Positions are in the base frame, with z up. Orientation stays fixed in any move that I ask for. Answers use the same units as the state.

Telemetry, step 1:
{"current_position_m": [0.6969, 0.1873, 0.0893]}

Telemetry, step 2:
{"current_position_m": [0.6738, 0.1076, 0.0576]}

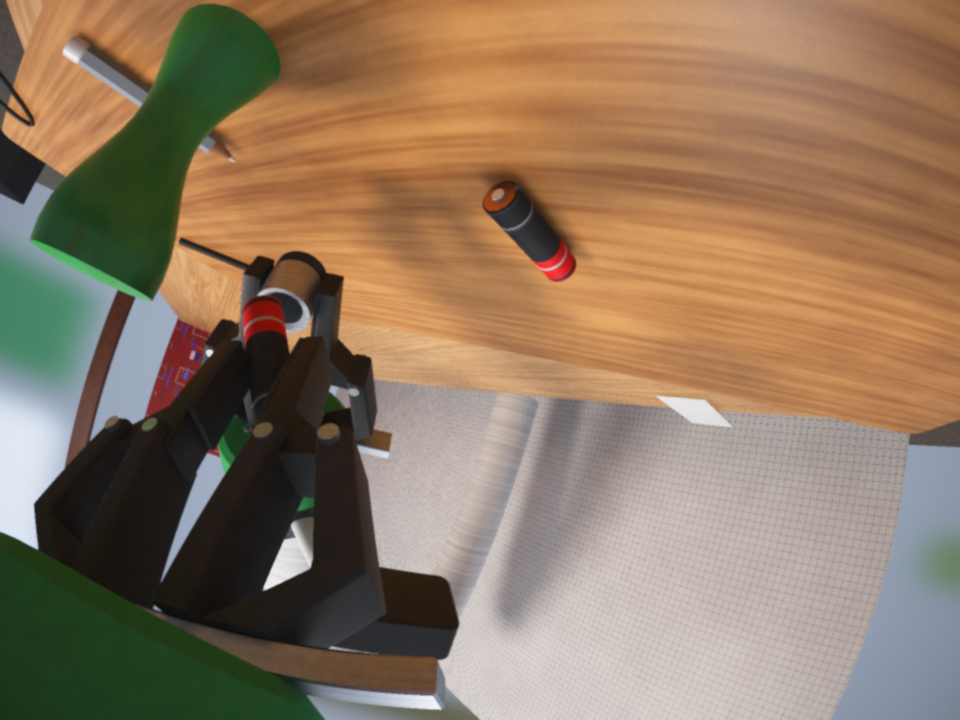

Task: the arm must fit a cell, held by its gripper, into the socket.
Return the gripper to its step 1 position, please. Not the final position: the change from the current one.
[0.0231, 0.0797, 0.0317]
